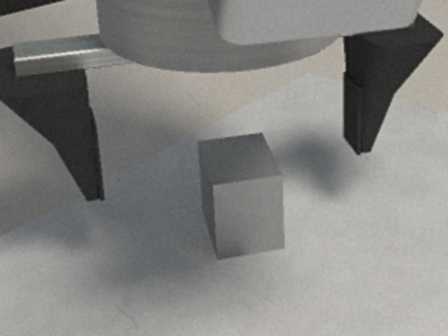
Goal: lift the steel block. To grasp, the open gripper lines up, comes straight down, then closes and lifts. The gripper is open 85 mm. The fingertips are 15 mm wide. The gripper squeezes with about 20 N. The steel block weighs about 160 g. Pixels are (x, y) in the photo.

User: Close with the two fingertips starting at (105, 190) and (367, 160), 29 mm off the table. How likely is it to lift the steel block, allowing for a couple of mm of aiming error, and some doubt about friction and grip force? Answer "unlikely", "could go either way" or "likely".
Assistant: could go either way
